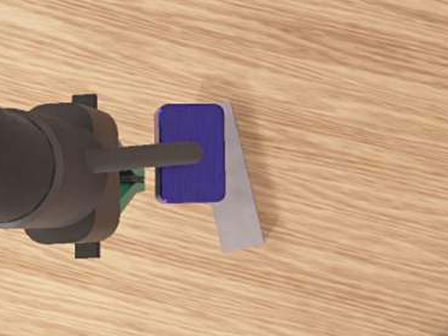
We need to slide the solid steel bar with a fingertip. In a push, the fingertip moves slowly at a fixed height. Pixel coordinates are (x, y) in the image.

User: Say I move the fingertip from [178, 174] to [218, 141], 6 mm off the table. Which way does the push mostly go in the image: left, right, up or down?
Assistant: right

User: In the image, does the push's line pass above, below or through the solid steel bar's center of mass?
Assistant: Above it

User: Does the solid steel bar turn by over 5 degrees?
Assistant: Yes.
